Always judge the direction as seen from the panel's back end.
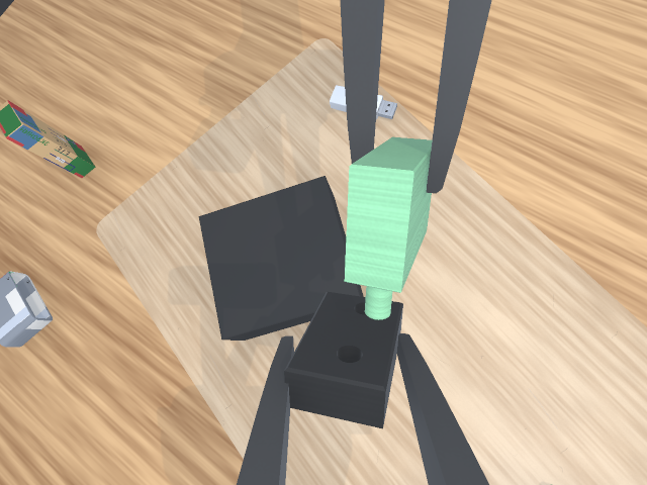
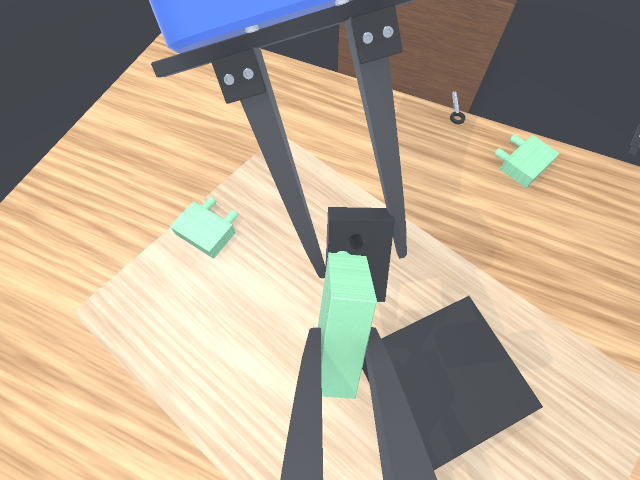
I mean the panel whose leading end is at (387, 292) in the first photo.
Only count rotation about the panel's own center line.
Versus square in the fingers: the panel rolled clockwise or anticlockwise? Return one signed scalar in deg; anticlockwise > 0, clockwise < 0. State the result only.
-7.2
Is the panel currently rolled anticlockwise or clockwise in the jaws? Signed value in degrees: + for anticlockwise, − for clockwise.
-7.2
